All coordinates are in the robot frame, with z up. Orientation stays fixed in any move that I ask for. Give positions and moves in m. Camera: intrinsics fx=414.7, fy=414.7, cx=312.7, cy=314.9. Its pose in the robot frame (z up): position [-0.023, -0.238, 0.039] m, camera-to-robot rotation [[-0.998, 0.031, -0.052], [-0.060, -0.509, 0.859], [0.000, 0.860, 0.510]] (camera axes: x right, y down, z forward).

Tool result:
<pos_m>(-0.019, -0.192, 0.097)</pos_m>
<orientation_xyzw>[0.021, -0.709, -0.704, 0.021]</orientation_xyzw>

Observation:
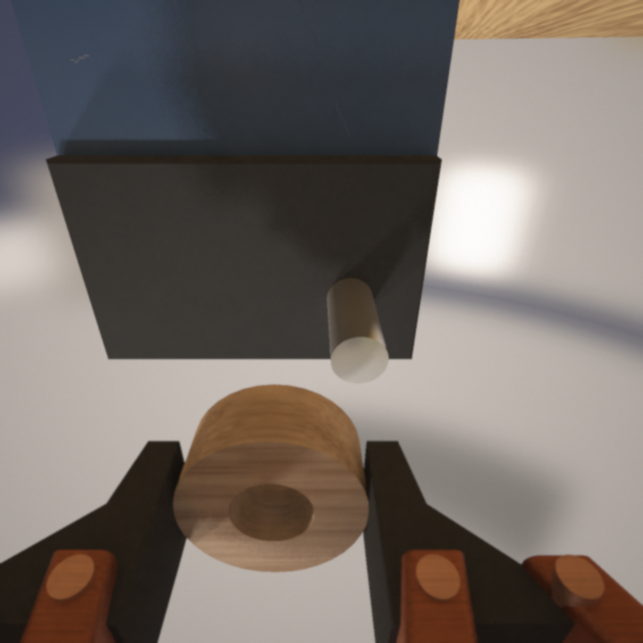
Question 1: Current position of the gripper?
(-0.019, -0.192, 0.097)

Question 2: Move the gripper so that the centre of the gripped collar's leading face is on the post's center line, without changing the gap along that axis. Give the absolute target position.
(-0.035, -0.193, 0.093)

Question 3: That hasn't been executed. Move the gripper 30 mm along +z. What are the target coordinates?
(-0.019, -0.192, 0.127)
